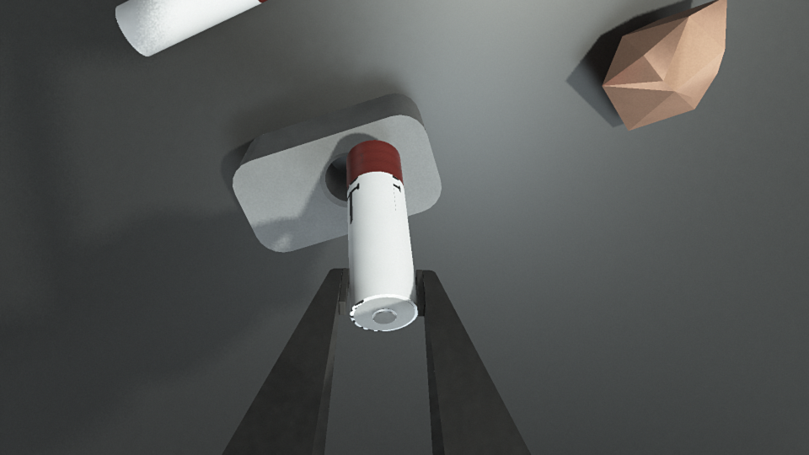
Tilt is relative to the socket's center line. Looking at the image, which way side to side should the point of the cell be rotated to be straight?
Right
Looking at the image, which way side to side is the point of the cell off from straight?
Left
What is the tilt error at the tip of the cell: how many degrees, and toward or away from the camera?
21° toward the camera
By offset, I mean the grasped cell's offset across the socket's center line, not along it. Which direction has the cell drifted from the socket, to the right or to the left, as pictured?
It has drifted to the right.
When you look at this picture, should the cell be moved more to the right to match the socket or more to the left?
left
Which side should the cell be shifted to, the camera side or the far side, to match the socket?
The far side, 15.0 mm.
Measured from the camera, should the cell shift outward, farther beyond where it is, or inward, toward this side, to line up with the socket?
Outward
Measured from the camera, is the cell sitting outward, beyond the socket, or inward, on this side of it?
Inward
